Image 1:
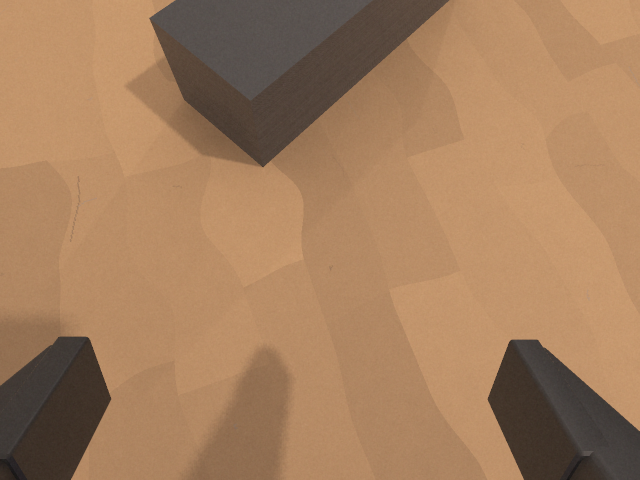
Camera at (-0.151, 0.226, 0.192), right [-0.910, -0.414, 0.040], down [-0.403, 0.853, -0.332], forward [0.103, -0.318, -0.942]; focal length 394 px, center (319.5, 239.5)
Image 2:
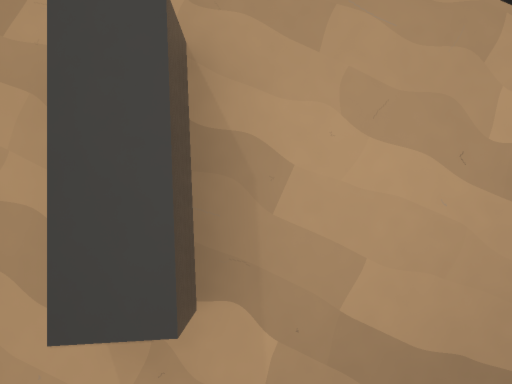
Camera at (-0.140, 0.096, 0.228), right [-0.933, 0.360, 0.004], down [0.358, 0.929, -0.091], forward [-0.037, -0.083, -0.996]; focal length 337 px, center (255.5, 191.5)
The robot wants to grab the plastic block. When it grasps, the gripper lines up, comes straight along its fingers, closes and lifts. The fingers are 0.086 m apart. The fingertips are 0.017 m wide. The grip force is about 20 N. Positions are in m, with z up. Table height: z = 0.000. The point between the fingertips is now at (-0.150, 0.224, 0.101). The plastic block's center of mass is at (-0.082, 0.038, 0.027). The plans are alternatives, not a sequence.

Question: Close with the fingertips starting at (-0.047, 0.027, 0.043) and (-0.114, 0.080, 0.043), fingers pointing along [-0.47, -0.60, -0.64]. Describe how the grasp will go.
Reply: It swings in the fingers, since they grip too far from its center of mass.

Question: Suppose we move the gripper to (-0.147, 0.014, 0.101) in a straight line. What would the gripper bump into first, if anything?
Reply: Nothing

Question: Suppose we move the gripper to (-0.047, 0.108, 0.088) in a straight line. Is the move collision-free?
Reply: Yes.

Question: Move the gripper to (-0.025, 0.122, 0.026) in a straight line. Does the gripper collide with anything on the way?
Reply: Yes
